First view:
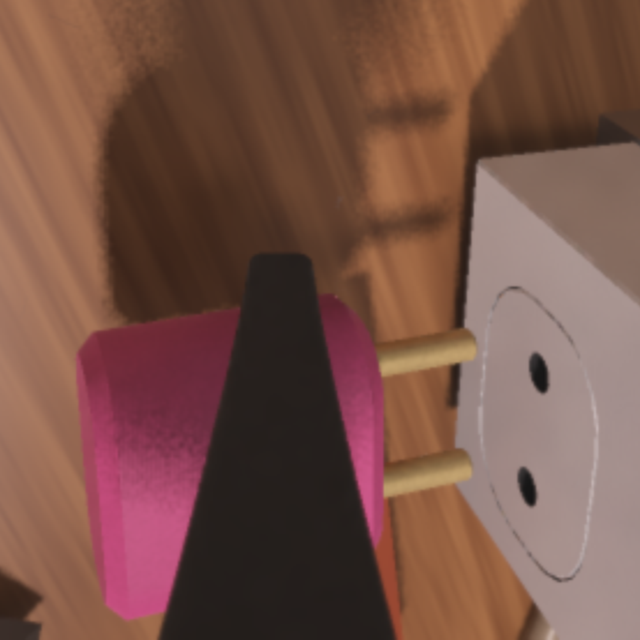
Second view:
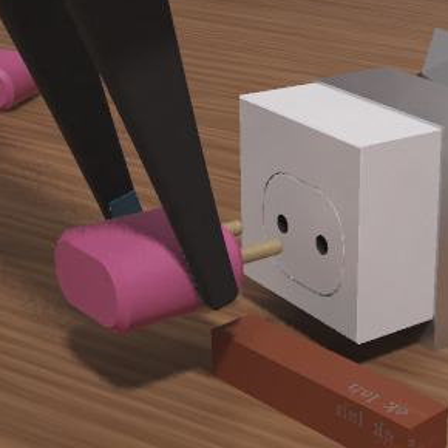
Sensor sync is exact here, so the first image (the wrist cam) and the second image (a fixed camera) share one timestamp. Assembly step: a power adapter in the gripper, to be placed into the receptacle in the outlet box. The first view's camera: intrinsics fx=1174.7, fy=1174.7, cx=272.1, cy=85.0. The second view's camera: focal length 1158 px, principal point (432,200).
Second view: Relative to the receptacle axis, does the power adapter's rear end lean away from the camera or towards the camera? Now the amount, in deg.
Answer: 1 degree towards
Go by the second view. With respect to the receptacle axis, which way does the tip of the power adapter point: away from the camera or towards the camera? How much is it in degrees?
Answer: 1 degree away
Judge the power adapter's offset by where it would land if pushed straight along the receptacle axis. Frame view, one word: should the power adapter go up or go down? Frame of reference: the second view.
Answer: down
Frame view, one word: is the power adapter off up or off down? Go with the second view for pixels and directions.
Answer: up
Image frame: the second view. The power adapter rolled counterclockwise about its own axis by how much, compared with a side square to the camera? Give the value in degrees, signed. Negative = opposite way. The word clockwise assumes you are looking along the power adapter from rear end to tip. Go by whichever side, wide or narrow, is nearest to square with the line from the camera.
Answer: -24
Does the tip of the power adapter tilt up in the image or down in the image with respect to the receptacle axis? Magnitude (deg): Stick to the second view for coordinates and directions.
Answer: 1 degree up
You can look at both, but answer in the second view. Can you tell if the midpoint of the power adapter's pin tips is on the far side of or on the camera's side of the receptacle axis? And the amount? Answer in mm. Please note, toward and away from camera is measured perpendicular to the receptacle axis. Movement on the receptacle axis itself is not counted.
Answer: 5.6 mm to the far side
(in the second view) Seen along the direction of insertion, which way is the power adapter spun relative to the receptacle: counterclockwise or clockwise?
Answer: It's spun counterclockwise.
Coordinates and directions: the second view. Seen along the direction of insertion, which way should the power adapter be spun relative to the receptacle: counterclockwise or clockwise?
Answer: It should be spun clockwise.
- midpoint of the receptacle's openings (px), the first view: (532,430)
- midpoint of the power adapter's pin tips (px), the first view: (469,404)
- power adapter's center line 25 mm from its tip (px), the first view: (296,438)
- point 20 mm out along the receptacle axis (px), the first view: (401,454)
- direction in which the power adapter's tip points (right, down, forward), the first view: [0.96, -0.11, 0.26]
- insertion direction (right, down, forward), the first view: [0.96, -0.08, 0.27]
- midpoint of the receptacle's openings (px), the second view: (301,234)
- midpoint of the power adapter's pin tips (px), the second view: (259,236)
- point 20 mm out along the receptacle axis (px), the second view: (240,250)
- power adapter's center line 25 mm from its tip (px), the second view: (180,257)
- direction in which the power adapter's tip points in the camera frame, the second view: [0.73, -0.20, 0.65]
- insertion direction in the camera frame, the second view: [0.75, -0.20, 0.63]
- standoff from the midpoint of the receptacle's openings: 10.1 mm
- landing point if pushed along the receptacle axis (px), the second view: (289,228)
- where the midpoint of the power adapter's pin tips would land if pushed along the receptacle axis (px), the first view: (535,393)
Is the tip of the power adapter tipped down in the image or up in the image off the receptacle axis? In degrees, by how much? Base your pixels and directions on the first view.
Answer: 1 degree up
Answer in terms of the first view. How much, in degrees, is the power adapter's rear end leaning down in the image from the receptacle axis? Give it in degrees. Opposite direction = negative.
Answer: 1
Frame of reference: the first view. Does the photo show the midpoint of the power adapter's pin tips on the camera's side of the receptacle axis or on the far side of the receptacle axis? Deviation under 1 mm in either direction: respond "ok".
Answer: camera's side
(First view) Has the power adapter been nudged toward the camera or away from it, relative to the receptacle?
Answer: Toward it
